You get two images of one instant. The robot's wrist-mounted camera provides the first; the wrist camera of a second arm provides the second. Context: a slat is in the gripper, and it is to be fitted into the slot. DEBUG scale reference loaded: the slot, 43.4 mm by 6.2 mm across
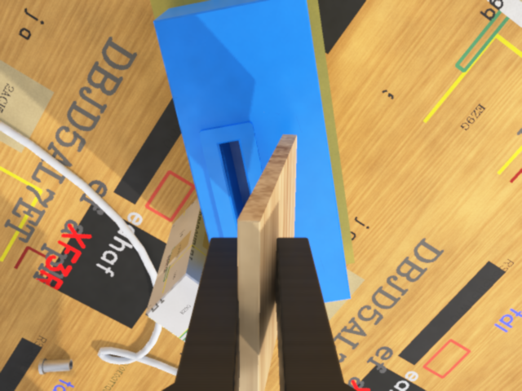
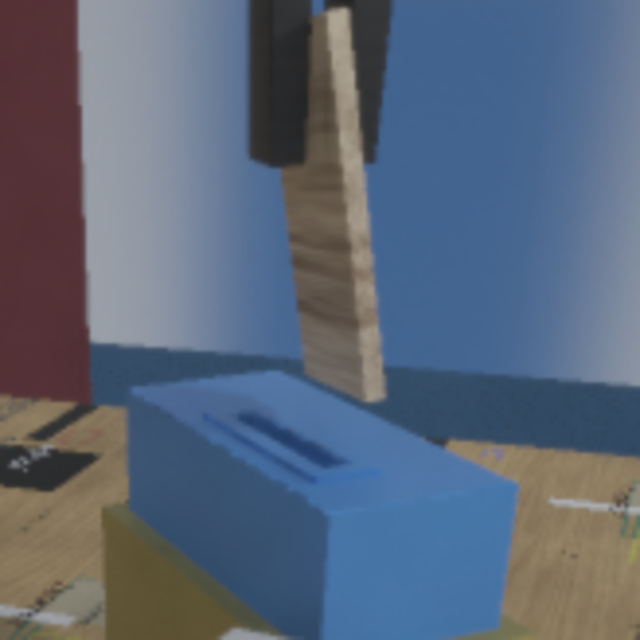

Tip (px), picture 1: (288, 201)
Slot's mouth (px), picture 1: (242, 205)
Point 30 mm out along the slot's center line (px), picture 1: (239, 252)
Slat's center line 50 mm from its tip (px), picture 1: (264, 274)
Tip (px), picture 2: (342, 386)
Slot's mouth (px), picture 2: (287, 437)
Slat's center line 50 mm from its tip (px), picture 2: (315, 137)
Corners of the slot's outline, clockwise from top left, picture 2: (231, 414), (255, 411), (350, 463), (324, 466)
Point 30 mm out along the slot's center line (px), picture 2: (294, 293)
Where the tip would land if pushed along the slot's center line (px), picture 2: (340, 425)
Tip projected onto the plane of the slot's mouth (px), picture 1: (287, 189)
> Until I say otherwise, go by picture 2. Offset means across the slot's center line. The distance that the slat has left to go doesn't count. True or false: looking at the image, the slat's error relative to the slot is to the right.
True
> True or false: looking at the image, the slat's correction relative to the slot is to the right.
False
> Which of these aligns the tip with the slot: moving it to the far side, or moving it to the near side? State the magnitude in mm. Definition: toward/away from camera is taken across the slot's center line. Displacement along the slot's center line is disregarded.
Near side, 10.1 mm
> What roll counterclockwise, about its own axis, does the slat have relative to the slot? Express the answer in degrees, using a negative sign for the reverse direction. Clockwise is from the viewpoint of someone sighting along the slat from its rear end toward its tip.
-11
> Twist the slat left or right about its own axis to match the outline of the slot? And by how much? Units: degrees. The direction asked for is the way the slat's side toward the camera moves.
Right, 11°
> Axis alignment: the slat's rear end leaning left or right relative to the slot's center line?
Left
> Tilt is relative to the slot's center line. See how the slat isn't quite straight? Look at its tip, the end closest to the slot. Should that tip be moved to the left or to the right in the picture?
Left
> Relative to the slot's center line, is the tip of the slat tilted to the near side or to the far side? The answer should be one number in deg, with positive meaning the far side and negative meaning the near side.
-2
